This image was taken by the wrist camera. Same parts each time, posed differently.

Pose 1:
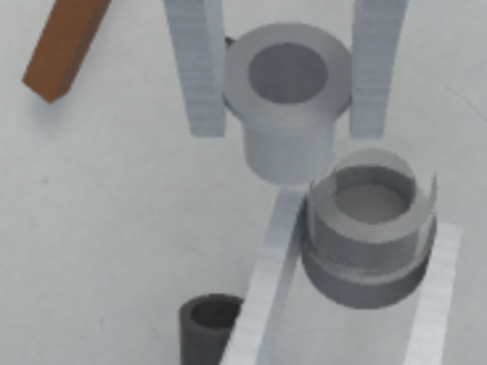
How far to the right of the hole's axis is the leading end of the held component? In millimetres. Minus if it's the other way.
-14.7
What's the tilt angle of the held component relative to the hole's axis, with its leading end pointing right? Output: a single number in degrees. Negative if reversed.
0.4
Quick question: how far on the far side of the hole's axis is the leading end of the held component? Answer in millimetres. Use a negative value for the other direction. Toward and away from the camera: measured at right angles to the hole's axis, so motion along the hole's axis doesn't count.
-1.2
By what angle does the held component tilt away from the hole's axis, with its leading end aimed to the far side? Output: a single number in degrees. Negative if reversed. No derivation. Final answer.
-5.3
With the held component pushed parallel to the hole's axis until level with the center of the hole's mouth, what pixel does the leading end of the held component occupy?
(290, 187)

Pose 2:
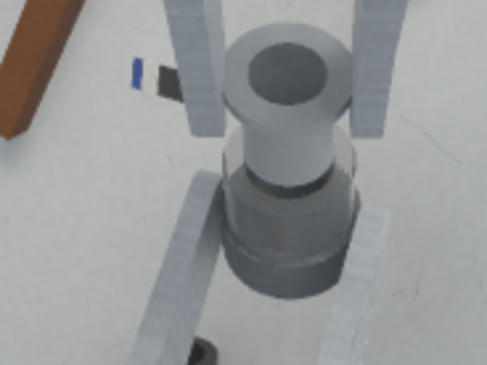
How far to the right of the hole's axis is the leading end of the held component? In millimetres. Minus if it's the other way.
0.0
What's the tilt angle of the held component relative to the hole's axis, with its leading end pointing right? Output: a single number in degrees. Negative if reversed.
0.0
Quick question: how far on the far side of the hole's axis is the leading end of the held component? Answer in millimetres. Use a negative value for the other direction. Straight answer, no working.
0.0
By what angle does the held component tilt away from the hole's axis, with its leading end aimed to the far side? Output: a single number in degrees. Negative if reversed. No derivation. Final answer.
0.0
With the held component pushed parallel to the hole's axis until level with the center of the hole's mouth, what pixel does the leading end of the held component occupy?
(289, 161)

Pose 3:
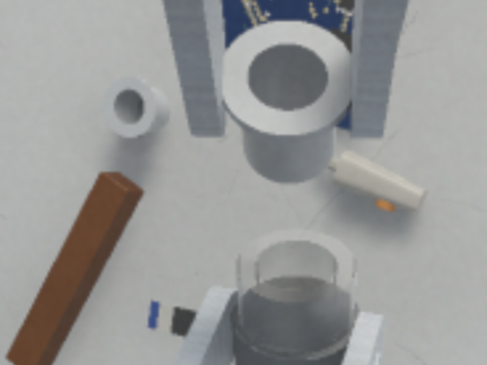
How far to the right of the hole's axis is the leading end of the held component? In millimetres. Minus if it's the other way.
-1.3
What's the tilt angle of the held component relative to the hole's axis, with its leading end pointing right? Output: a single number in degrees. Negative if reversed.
0.5
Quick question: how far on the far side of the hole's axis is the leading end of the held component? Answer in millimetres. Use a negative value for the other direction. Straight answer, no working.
-5.2
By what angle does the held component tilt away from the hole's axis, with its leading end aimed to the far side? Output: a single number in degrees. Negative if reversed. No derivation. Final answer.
24.2
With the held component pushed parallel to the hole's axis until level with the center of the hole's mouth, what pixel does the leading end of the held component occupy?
(289, 281)
